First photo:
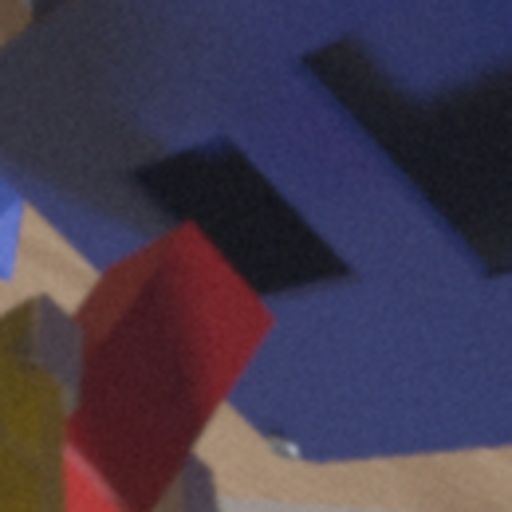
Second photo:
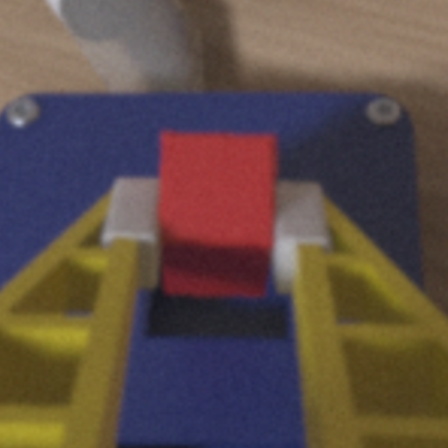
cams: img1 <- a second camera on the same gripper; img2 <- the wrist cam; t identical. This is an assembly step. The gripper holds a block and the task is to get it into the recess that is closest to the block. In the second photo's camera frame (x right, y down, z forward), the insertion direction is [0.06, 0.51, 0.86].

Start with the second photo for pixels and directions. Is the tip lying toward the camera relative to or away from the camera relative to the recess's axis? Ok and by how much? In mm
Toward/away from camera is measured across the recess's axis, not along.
toward, 2 mm
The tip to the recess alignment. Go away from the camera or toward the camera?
away
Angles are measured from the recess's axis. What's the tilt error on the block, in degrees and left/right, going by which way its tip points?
1.6° left
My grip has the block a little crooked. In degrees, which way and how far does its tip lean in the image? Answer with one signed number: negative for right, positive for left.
1.6°
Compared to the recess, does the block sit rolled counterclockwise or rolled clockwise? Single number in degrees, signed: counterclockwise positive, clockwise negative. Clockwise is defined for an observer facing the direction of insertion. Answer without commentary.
0.0
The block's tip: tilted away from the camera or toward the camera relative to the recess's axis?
away
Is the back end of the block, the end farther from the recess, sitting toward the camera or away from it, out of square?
Toward the camera
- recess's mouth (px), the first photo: [234, 226]
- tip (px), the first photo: [192, 288]
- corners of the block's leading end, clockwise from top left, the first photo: [117, 265], [192, 224], [270, 313], [193, 348]
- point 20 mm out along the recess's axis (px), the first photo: [143, 346]
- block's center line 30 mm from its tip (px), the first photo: [72, 461]
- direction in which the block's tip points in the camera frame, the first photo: [0.47, -0.66, 0.59]
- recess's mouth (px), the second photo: [219, 270]
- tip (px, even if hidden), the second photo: [216, 248]
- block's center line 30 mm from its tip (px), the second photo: [217, 197]
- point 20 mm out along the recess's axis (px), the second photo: [214, 211]
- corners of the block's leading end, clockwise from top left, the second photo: [174, 204], [261, 207], [259, 292], [170, 290]
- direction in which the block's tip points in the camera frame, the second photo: [0.01, 0.27, 0.96]
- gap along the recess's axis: 11 mm
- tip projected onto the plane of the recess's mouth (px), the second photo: [219, 279]
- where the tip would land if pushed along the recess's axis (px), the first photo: [241, 224]
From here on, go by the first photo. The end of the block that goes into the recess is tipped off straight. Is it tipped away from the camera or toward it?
away
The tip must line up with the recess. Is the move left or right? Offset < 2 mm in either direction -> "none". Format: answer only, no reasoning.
none
